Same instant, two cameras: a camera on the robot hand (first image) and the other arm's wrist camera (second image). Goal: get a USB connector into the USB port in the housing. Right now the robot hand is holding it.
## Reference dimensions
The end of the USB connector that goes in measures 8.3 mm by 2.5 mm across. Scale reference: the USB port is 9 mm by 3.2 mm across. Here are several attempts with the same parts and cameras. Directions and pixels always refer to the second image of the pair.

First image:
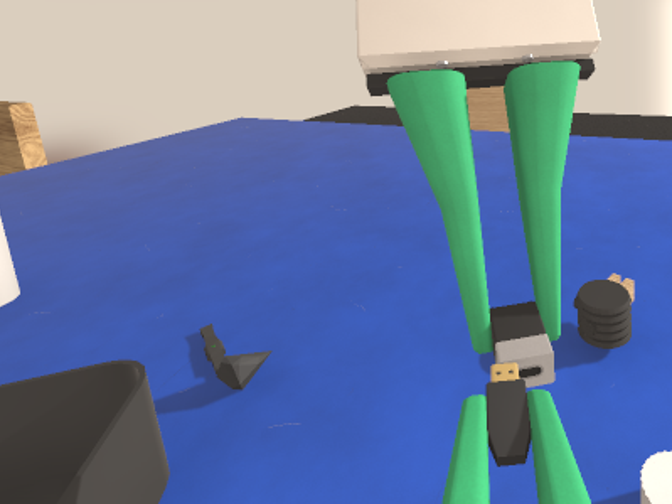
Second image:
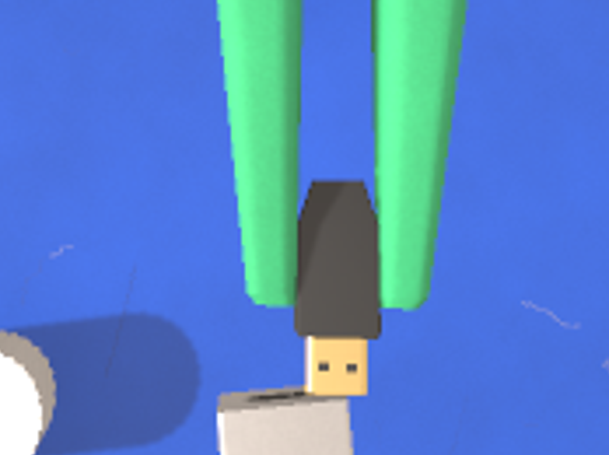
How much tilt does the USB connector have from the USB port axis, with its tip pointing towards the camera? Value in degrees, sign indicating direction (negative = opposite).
3
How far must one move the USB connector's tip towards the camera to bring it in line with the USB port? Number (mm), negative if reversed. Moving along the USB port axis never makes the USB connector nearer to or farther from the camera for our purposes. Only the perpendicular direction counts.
-4.3
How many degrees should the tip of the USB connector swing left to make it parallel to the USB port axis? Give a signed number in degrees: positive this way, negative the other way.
-6

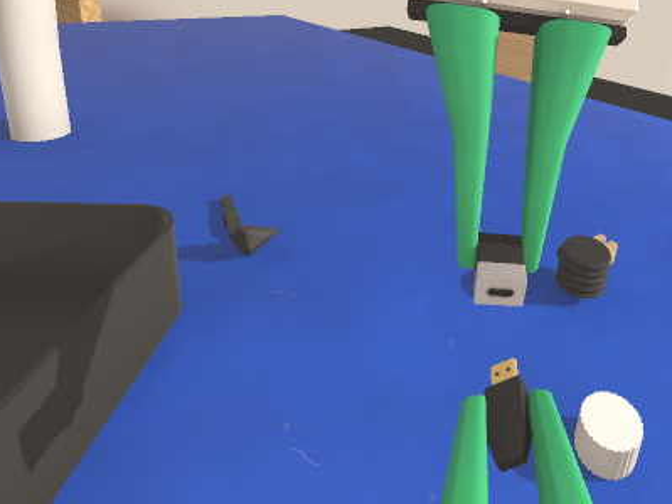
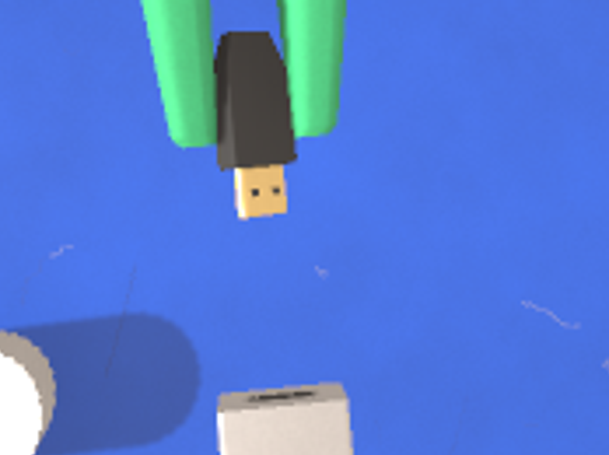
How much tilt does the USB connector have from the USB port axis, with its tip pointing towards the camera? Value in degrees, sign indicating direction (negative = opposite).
0
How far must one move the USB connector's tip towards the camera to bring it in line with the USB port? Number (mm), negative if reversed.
4.6
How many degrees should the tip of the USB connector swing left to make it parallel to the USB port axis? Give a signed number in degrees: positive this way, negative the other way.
1

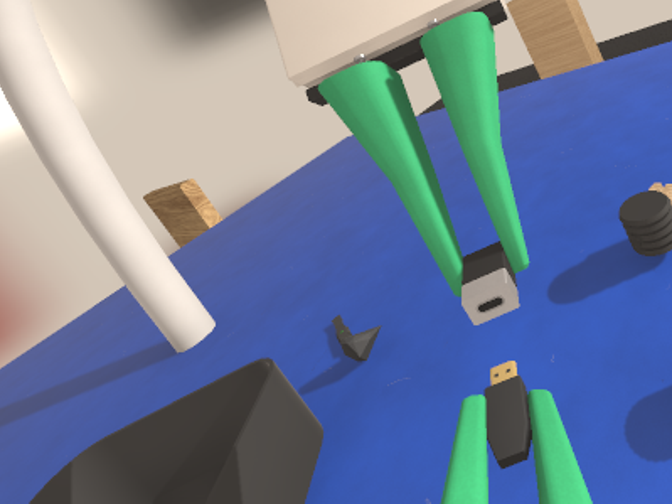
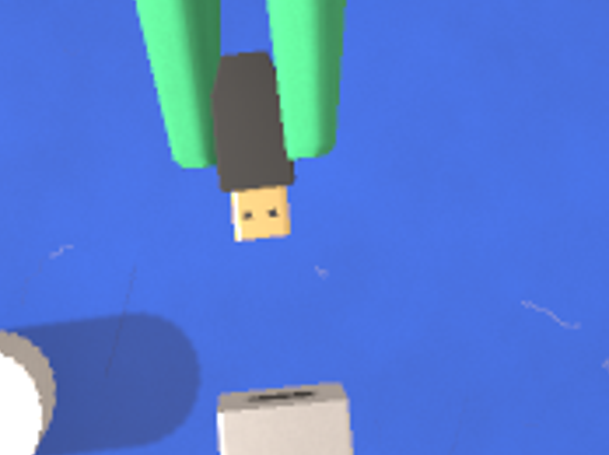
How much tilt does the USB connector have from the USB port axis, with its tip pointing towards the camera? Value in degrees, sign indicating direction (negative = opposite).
0
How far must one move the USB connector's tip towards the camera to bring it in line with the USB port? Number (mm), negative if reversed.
5.5
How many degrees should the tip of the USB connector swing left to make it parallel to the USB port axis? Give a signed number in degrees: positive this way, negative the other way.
2

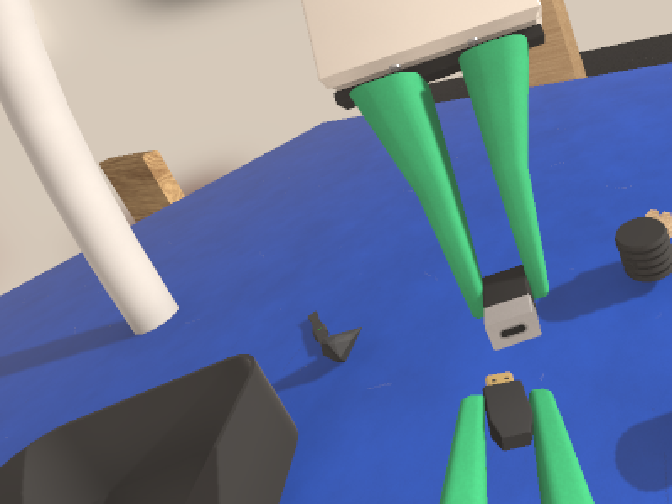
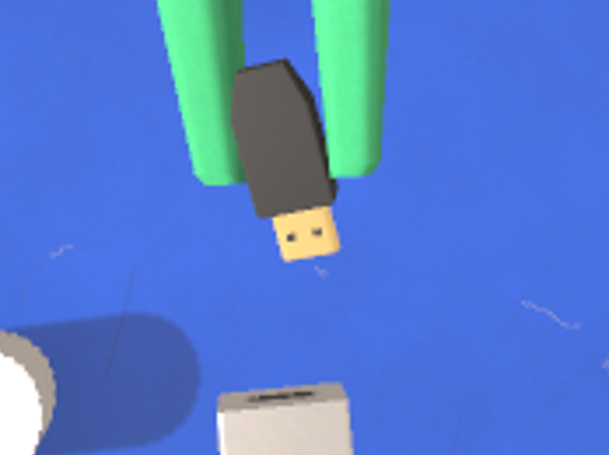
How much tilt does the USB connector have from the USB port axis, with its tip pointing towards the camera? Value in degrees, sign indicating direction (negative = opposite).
-17
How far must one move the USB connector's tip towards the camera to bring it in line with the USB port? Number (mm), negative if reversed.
-2.9
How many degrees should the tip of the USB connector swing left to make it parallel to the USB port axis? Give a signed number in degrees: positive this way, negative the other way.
10

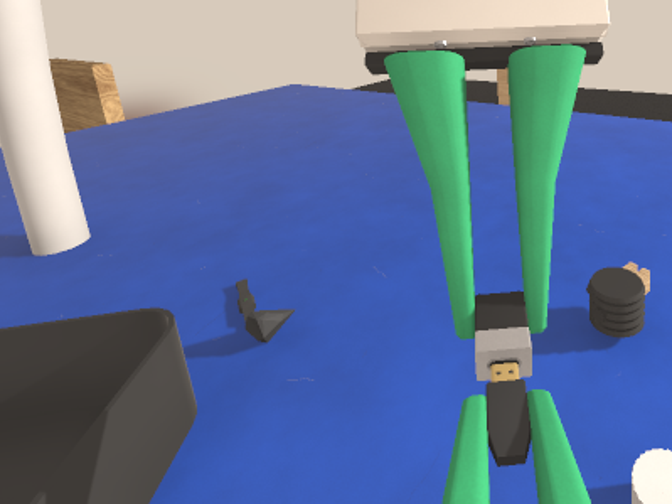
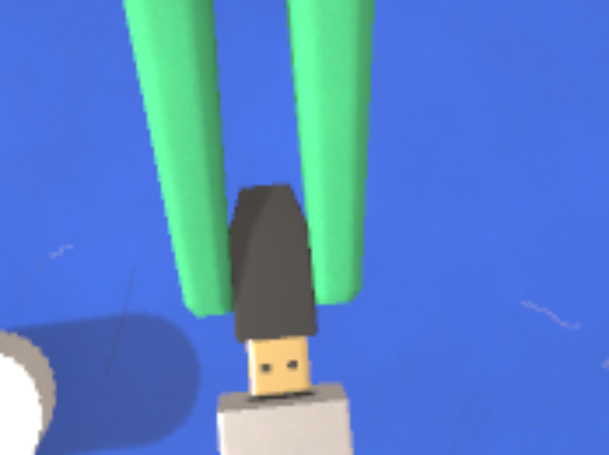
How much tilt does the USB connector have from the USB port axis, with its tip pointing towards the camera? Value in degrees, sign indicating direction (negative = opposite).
0
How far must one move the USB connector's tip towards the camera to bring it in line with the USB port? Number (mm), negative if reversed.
0.0
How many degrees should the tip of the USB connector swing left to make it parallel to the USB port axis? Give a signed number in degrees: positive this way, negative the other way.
0

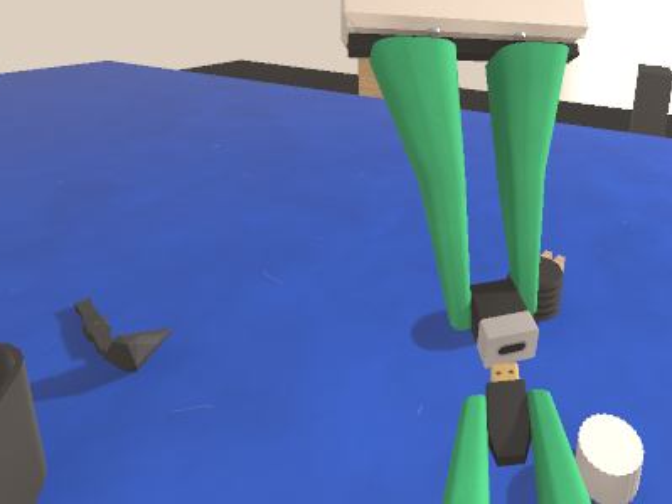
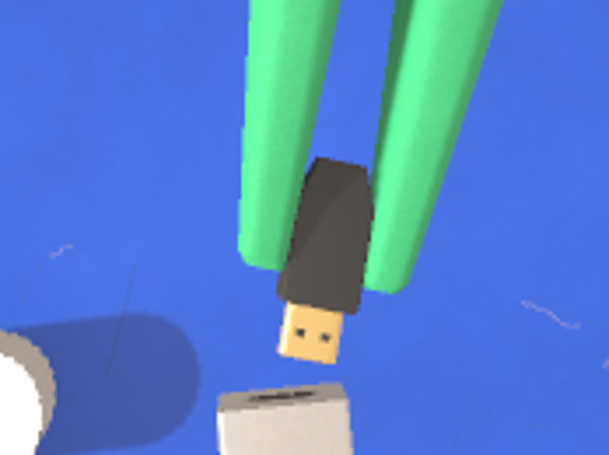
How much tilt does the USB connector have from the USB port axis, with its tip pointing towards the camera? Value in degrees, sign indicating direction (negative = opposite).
0
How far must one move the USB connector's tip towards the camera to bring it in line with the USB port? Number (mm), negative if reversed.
1.7
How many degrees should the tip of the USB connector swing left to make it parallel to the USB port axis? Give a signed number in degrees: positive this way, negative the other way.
-16
